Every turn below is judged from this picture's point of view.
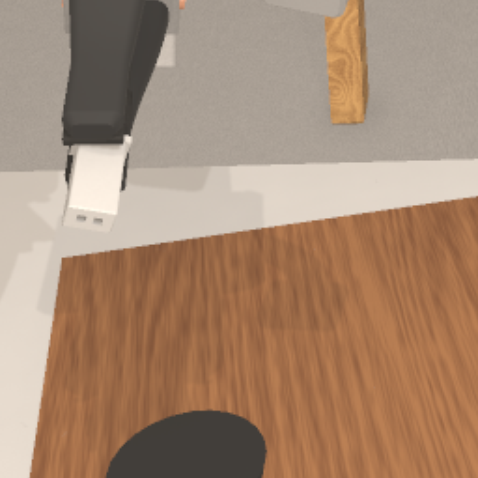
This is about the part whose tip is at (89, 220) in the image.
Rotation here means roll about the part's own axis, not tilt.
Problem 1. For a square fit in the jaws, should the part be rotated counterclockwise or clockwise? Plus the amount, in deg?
15 degrees counterclockwise

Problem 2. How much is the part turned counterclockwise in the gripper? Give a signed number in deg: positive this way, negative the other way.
-15
